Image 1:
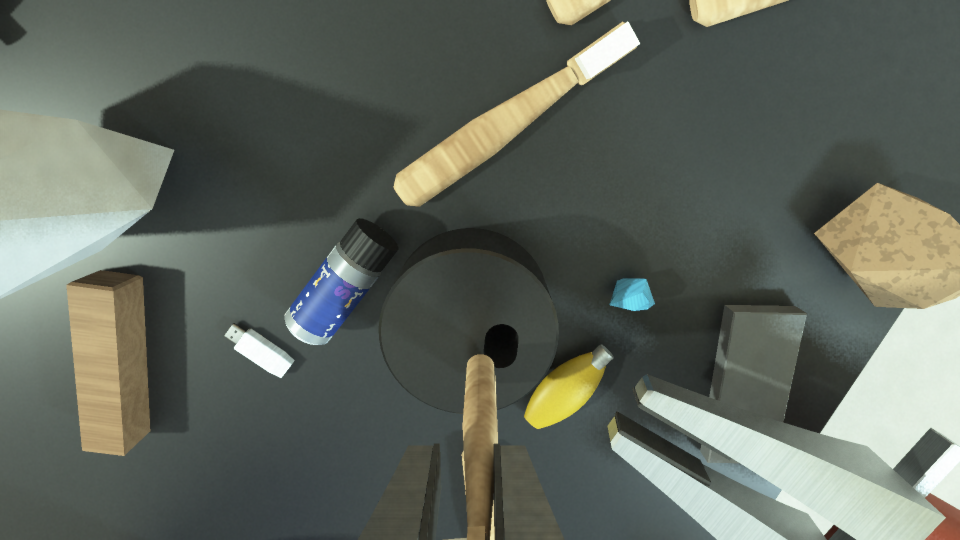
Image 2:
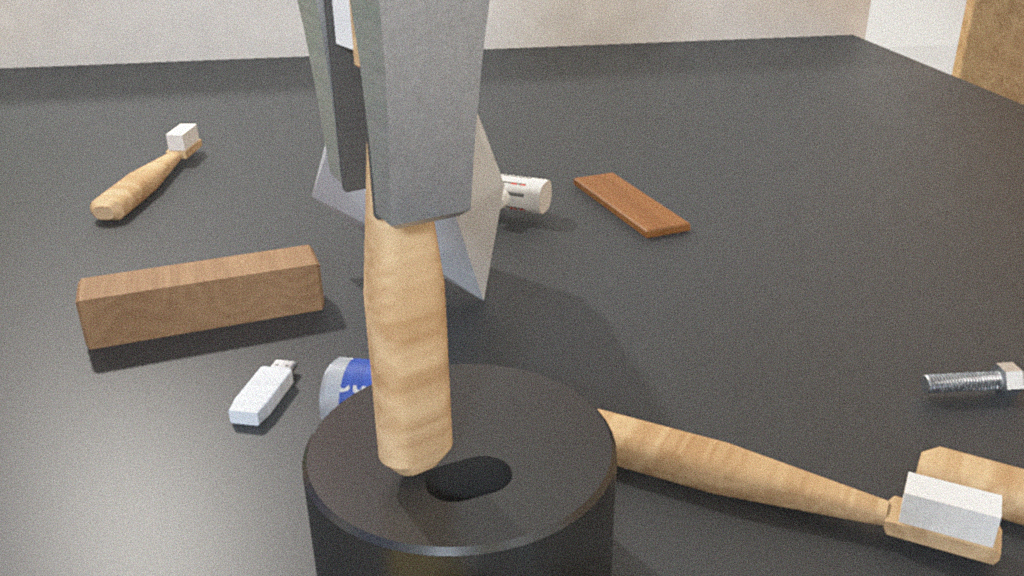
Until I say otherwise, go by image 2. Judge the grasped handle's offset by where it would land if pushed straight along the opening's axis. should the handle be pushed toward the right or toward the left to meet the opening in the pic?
toward the right

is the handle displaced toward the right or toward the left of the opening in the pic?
toward the left

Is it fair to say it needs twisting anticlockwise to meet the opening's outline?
No

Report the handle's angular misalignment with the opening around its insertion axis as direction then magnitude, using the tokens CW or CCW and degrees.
CCW 11

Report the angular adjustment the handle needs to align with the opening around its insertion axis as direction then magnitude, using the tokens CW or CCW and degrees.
CW 11

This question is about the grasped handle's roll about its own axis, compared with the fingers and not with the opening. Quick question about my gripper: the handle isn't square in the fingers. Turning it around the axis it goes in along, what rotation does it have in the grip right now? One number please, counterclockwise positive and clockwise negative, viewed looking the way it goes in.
6°

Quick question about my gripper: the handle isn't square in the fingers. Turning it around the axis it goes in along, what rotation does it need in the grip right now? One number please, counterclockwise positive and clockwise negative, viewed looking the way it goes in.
-6°

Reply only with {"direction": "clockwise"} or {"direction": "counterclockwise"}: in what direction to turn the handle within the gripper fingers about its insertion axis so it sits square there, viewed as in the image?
{"direction": "clockwise"}

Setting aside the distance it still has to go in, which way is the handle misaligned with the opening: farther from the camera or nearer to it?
Farther

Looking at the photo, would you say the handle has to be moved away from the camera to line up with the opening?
No

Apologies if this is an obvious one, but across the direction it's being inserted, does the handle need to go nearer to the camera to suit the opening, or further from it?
nearer
